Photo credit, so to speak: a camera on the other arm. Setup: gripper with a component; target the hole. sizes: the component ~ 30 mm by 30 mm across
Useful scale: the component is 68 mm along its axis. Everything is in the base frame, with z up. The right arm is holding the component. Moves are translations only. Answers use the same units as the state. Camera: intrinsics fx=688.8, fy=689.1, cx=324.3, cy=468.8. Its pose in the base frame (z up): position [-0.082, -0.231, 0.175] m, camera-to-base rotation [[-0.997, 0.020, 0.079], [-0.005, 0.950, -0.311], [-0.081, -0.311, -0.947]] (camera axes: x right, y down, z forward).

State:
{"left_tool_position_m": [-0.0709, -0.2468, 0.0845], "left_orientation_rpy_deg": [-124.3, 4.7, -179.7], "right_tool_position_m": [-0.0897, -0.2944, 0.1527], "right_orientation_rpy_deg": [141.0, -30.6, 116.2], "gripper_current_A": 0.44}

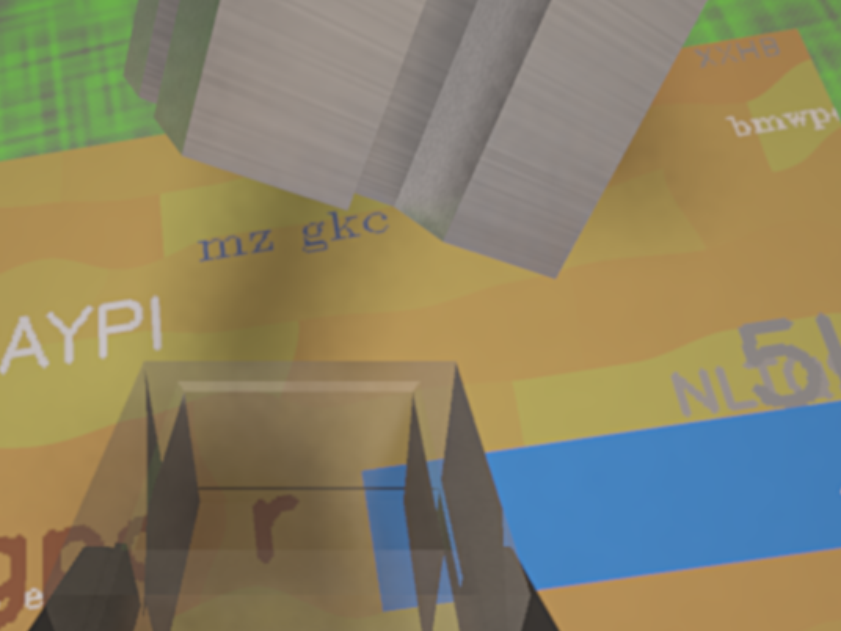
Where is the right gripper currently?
[-0.0897, -0.2944, 0.1527]
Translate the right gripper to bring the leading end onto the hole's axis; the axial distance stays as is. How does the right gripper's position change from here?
[0.0035, -0.0023, -0.0013]
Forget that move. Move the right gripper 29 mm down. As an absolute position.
[-0.0897, -0.2944, 0.1237]
